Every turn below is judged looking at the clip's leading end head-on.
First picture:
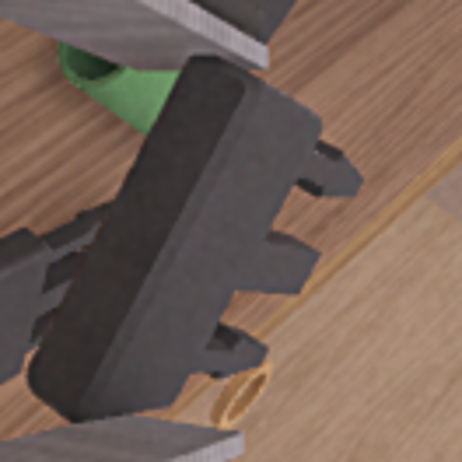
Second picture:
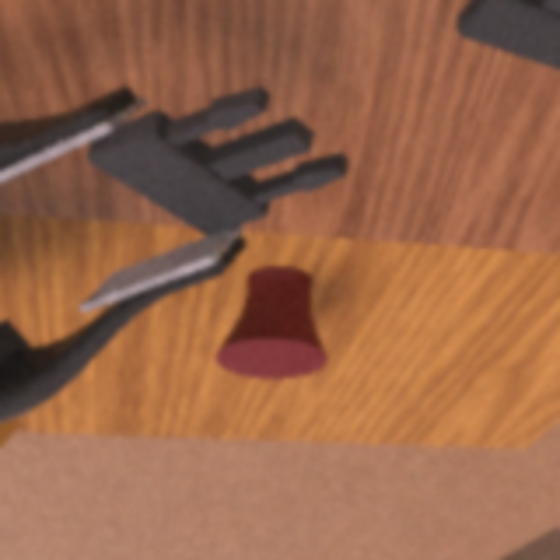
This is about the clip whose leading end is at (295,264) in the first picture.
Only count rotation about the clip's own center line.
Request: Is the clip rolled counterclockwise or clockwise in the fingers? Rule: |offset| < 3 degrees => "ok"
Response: Counterclockwise
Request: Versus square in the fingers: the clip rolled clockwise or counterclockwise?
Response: Counterclockwise
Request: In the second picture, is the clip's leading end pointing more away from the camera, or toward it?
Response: Toward
